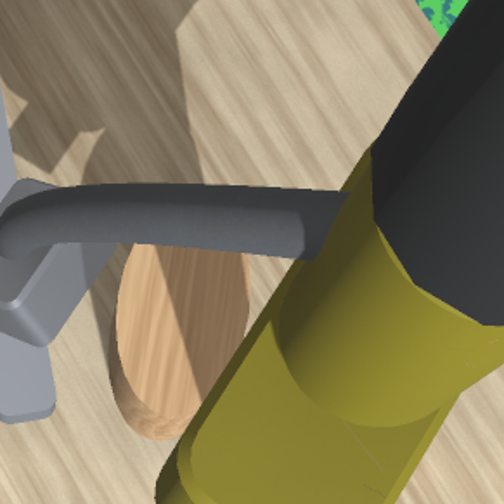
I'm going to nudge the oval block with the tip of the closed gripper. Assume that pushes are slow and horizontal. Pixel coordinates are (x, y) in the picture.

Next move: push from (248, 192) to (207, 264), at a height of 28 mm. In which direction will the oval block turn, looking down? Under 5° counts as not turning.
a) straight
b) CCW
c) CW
a
